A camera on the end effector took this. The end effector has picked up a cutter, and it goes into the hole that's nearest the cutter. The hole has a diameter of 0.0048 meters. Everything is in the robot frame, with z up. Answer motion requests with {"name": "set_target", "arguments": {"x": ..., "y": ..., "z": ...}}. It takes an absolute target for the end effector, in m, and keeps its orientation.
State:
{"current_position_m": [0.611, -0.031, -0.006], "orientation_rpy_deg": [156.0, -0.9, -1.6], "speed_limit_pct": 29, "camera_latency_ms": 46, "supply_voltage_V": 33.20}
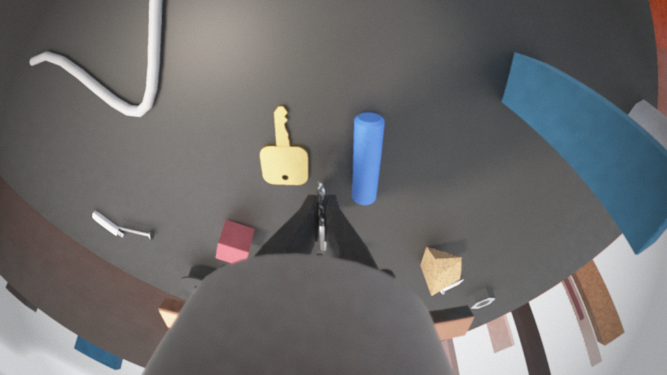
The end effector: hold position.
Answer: {"name": "set_target", "arguments": {"x": 0.611, "y": -0.031, "z": -0.006}}
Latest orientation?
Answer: [156.0, -0.9, -1.6]
